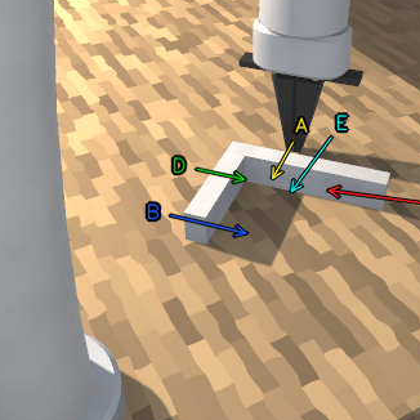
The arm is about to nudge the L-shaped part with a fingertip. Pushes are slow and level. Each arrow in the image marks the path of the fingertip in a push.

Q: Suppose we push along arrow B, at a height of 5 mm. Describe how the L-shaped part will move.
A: It slides, and turns counterclockwise by about 30° (seen from above).
